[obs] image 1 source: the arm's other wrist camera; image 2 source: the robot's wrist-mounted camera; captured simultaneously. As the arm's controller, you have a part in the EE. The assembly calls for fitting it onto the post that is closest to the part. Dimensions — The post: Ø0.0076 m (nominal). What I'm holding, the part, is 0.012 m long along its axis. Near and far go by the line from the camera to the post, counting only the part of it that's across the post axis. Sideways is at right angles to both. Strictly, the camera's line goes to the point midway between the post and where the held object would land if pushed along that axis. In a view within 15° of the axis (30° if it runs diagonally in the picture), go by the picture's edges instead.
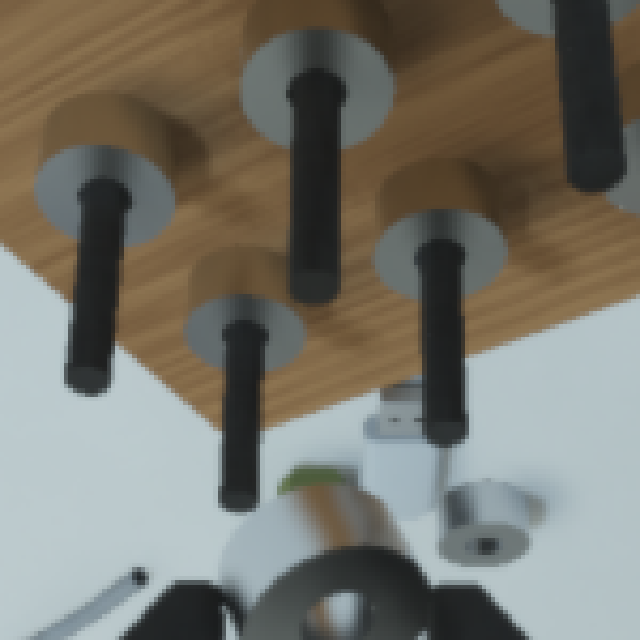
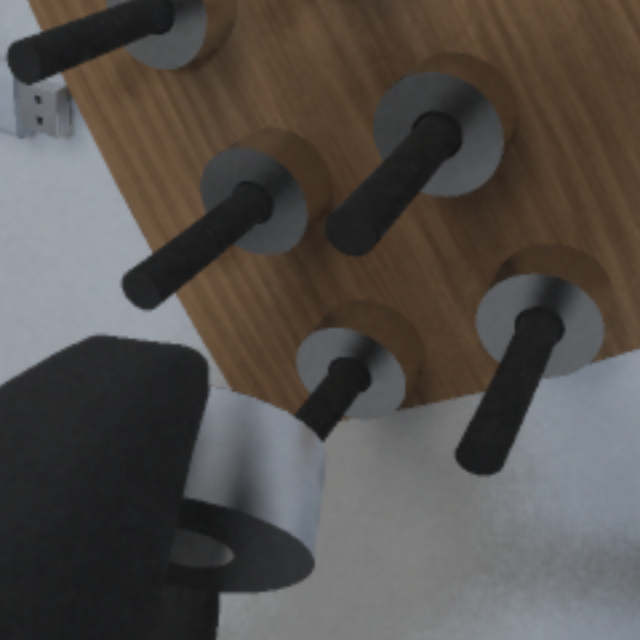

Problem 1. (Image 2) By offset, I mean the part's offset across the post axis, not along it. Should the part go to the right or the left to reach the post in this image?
The left
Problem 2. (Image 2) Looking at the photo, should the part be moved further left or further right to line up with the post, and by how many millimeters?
Further left, 4.2 mm
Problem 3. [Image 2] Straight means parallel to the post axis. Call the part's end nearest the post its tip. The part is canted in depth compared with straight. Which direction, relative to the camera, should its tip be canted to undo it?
Away from the camera
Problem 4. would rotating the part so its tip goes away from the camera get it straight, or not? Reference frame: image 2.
yes
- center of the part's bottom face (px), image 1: [309, 560]
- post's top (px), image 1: [314, 288]
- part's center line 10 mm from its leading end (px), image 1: [333, 612]
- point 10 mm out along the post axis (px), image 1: [313, 345]
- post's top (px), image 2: [350, 233]
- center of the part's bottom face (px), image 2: [203, 443]
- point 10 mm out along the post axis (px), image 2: [319, 266]
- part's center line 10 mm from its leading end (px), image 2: [184, 529]
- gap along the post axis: 46.9 mm
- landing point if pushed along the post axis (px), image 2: [384, 240]
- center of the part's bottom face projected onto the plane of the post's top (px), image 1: [313, 263]
